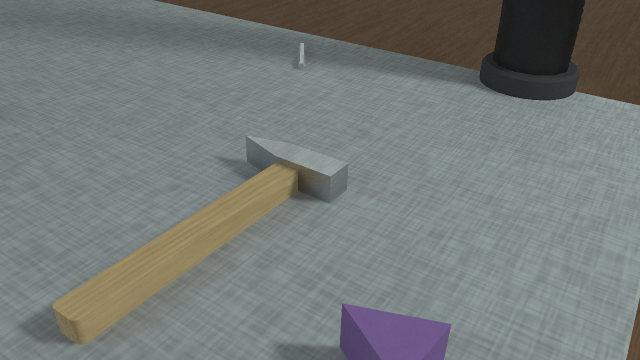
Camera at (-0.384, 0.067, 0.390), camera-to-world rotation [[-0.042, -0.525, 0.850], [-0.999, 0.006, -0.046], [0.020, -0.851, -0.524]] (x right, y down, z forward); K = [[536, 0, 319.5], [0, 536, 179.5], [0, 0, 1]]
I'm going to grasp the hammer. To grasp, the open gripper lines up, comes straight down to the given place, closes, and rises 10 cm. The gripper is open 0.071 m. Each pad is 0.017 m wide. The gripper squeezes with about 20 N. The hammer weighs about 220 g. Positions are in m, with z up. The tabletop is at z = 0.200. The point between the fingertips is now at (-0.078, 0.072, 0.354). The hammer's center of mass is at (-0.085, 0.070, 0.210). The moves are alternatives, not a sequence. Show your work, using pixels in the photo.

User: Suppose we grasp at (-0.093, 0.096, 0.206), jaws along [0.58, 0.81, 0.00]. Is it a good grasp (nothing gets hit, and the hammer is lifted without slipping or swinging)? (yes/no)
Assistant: Open fingertips: (208, 171) and (295, 205)
Their height above the table: 0.006 m
Way in: clear.
The fingers overlap it by 0.009 m from their tips.
Width at the pads: 0.020 m
Once gripped, the pads press on it head-on.
Weight: about 220 g
Center of mass: (289, 175), 0.022 m horizontally from the middle of where it's gripped
The pads can hold that.
Answer: yes

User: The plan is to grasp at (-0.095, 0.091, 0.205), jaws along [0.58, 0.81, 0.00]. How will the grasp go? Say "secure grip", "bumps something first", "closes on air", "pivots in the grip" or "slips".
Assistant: Open fingertips: (215, 174) and (303, 208)
Their height above the table: 0.005 m
Way in: clear.
The fingers overlap it by 0.010 m from their tips.
Width at the pads: 0.019 m
Once gripped, the pads press on it head-on.
Weight: about 220 g
Center of mass: (289, 175), 0.021 m horizontally from the middle of where it's gripped
The pads can hold that.
Answer: secure grip
